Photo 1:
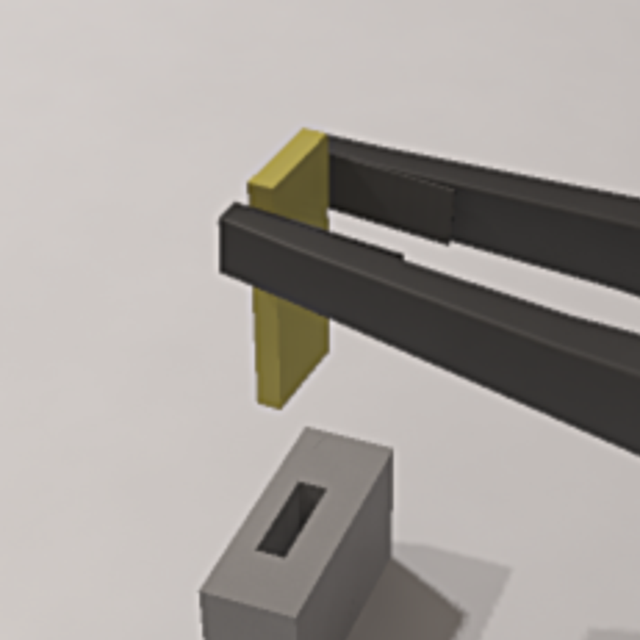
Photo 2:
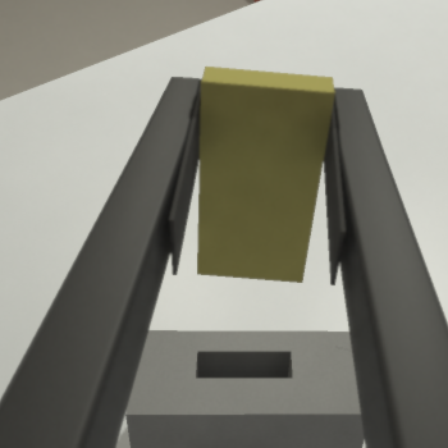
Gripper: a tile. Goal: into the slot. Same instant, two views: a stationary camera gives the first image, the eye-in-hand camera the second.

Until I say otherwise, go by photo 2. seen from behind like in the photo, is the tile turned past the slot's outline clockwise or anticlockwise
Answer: clockwise
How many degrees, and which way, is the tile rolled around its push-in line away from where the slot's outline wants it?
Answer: 4° clockwise.
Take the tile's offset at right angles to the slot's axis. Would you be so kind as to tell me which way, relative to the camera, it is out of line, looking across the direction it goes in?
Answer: Toward the camera
